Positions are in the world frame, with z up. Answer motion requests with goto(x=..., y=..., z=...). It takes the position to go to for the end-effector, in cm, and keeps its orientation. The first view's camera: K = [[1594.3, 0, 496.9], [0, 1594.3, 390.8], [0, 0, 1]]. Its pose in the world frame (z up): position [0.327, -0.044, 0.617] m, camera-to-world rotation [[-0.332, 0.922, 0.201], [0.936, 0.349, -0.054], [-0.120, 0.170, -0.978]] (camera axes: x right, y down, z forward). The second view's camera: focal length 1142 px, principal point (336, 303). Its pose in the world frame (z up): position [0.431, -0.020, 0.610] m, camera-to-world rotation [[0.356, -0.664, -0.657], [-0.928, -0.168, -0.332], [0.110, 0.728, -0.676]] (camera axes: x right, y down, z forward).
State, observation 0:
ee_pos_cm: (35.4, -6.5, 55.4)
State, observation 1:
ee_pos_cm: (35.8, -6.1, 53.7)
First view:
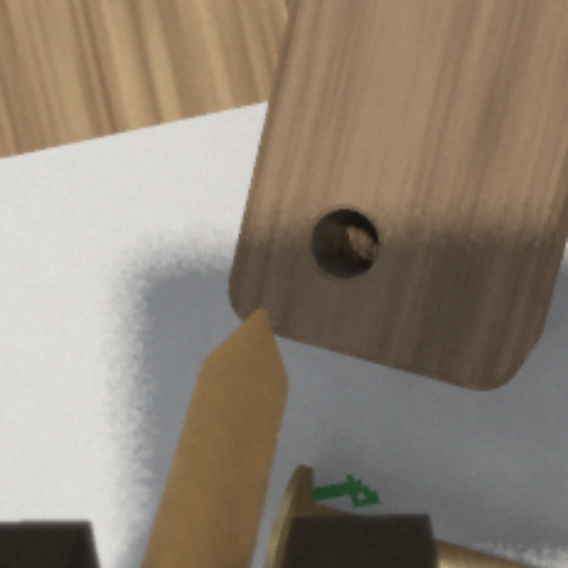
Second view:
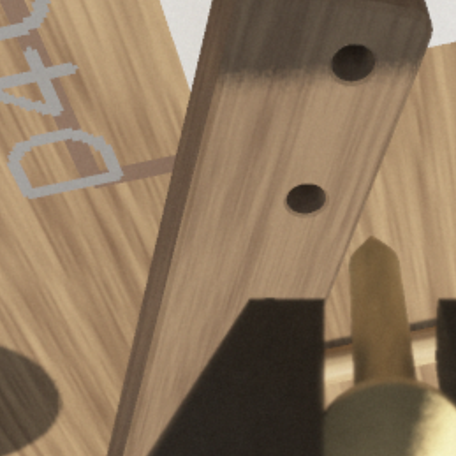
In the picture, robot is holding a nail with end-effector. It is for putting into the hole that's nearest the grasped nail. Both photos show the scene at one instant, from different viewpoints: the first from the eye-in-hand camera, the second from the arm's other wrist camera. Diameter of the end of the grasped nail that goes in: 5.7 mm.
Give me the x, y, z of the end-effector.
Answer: (35.8, -6.1, 53.7)

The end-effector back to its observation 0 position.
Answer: goto(x=35.4, y=-6.5, z=55.4)

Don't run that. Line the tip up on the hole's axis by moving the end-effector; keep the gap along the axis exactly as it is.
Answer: goto(x=35.7, y=-6.4, z=53.7)
